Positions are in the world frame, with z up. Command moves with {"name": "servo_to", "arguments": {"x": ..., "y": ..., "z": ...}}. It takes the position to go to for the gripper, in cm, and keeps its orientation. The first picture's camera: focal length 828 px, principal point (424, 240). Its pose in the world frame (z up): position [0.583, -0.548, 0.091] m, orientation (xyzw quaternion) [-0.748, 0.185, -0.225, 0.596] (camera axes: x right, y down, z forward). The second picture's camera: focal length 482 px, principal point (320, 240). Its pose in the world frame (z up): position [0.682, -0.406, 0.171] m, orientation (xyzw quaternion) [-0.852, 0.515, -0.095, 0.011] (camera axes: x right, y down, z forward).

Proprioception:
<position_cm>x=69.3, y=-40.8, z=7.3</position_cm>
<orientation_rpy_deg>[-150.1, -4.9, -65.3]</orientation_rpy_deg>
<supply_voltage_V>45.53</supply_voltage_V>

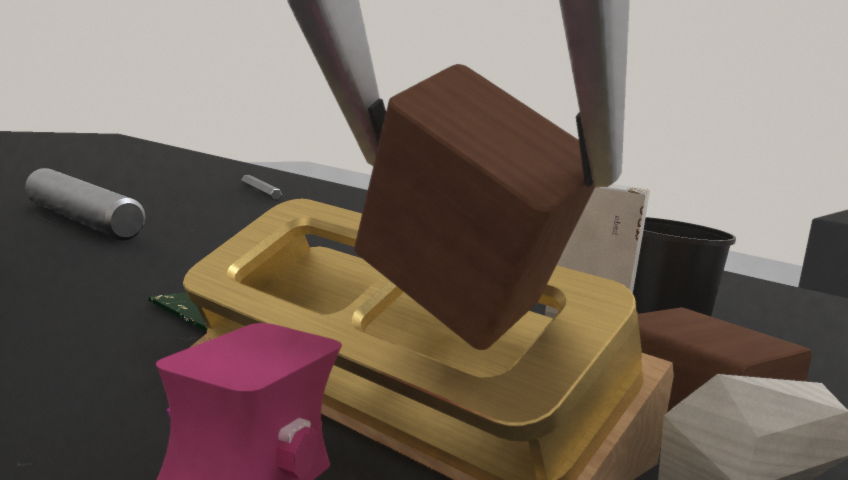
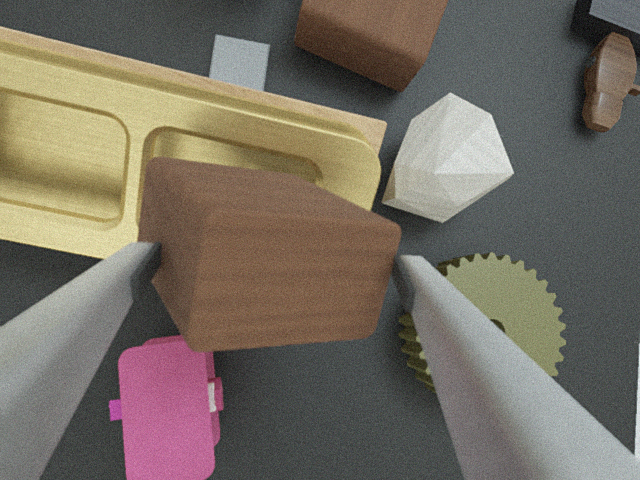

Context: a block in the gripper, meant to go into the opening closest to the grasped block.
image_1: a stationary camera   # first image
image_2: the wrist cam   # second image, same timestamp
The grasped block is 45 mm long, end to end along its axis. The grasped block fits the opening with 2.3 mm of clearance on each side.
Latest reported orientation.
[-150.1, -4.9, -65.3]
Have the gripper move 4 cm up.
{"name": "servo_to", "arguments": {"x": 69.3, "y": -40.8, "z": 11.3}}
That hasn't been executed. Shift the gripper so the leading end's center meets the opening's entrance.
{"name": "servo_to", "arguments": {"x": 69.8, "y": -40.6, "z": 6.4}}
